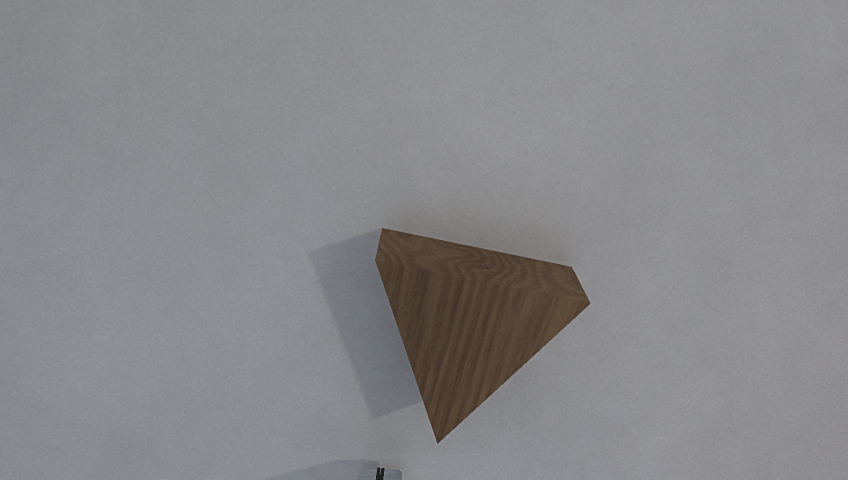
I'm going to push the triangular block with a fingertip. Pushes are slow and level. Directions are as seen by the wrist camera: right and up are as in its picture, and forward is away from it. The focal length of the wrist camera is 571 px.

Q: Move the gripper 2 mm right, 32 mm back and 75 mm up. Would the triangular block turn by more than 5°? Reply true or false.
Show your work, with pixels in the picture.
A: The push goes from [381, 476] to [380, 192].
In the picture, it goes mostly up.
The center of mass is at [465, 319]. Projected to the push's height, it's at [464, 313].
The push's line passes left of the center of mass.
Pushing up, left of the center of mass, turns it clockwise.
Answer: true
